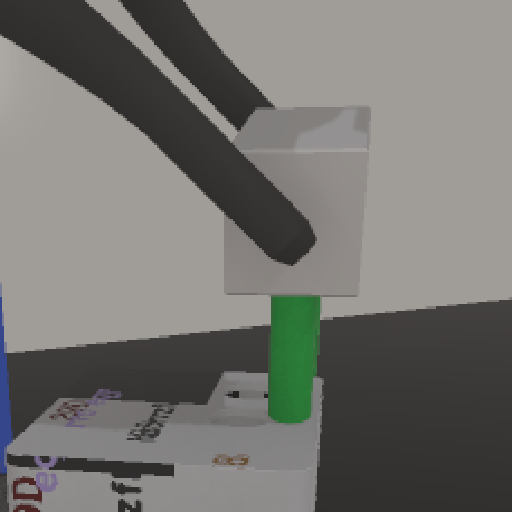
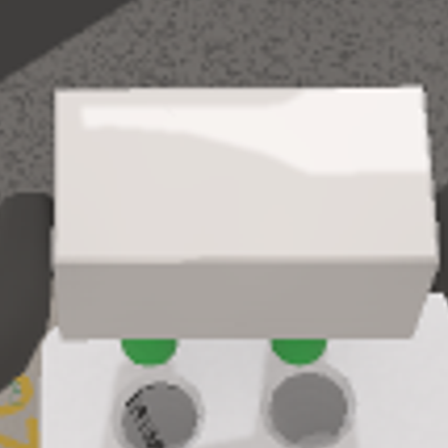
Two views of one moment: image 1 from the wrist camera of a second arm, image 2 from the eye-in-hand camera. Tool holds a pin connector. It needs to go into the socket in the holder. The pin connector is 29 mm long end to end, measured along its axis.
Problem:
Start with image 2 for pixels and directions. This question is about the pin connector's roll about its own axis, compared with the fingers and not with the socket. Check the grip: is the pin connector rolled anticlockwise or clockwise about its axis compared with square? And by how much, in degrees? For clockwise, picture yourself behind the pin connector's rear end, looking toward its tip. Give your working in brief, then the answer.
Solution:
Across its tip, its midline runs from [121, 339] to [326, 338]
Square in the fingers, that would run from [121, 339] to [326, 338]
So it's rolled about 0°
Final answer: 0°

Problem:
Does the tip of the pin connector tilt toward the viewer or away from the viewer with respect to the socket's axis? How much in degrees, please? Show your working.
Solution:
Tip at [223, 338]
20 mm back along its center line: [235, 231]
If it were straight, that would be at [190, 232]
The difference has a component of 11.3 px toward the viewer
At about 12.68 px/mm, that's 11.3 / 12.68 = 0.9 mm
Its rear end leans asin(0.9 / 20) = 3° that way, so its tip points away from the viewer
Final answer: away, 3°

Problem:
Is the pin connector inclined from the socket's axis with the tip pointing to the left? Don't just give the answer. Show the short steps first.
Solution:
Tip at [223, 338]
20 mm back along its center line: [235, 231]
If it were straight, that would be at [190, 232]
The difference has a component of 43.6 px to the right
At about 14.12 px/mm, that's 43.6 / 14.12 = 3.1 mm
Its rear end leans asin(3.1 / 20) = 9° that way, so its tip points to the left
Final answer: yes

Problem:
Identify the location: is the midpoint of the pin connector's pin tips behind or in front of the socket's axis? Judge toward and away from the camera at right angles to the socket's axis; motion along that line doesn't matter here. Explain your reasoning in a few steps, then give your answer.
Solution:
Image 2: tip at [223, 338], socket at [232, 411]
Image 1: tip at [293, 392], socket at [244, 403]
Let g be the gap along the axis, d the offset away from image 2's camera, and s the offset to the right in image 2
s ≈ 1.1 mm
In image 2 it looks 5.7 mm out along the axis: 0.35 g + 0.94 d - 0.01 s = 5.7
In image 1 it looks 1.4 mm out along the axis: 0.97 g + 0.04 d - 0.26 s = 1.4
Solving: g = 1.5 mm, d = 5.5 mm
Final answer: behind
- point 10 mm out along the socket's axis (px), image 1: [247, 319]
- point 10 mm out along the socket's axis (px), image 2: [217, 365]
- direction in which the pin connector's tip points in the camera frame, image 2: [0.02, 0.47, 0.88]
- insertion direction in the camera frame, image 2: [0.18, 0.47, 0.87]
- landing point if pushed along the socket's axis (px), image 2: [226, 345]
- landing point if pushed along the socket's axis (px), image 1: [292, 405]

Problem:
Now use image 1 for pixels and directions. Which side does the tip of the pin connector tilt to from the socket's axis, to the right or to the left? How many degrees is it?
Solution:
right, 1°
